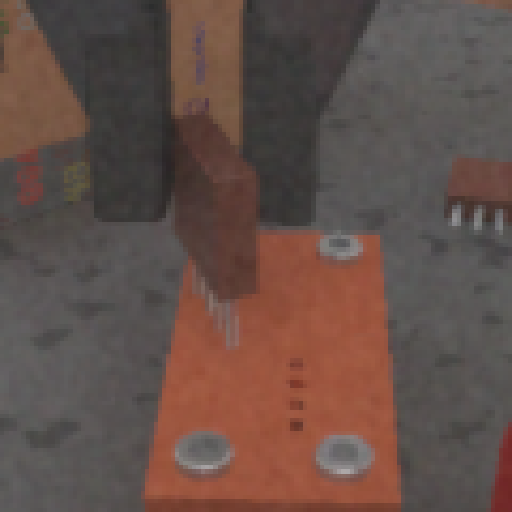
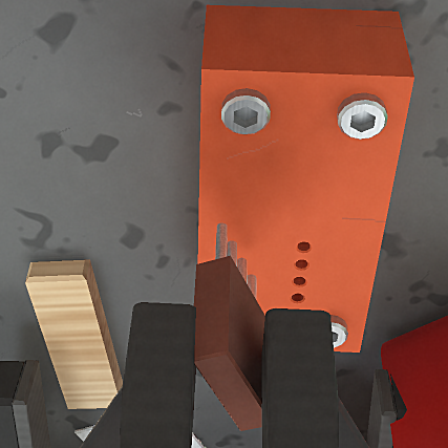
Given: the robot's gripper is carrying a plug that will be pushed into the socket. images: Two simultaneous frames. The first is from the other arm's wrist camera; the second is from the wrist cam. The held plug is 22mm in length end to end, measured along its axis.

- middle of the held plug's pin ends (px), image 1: [216, 318]
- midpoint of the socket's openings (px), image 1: [296, 393]
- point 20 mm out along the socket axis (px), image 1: [299, 234]
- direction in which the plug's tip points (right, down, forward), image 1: [-0.02, 0.84, 0.54]
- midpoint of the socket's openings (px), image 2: [300, 273]
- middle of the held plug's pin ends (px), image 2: [237, 252]
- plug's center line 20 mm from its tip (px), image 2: [234, 379]
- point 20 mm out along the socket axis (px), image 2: [307, 392]
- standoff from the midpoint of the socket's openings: 0.0041 m
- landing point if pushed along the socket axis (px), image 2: [237, 231]
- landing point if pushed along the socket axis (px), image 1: [216, 348]

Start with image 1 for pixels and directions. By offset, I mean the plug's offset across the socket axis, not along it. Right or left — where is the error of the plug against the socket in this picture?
Left

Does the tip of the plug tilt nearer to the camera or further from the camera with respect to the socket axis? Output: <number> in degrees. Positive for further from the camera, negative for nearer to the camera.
1

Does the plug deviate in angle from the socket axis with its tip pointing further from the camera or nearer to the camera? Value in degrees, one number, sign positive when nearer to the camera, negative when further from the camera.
-1

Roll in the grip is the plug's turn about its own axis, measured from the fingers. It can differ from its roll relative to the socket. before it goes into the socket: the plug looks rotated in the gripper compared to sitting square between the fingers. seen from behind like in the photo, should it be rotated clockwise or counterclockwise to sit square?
clockwise

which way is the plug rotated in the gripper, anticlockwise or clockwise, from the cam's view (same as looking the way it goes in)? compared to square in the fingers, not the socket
anticlockwise

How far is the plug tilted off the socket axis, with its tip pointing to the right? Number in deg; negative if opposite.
0

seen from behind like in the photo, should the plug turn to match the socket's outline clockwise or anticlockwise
clockwise

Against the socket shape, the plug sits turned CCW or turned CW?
CCW

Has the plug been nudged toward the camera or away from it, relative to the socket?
Away from it

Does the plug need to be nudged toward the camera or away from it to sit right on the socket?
Toward it
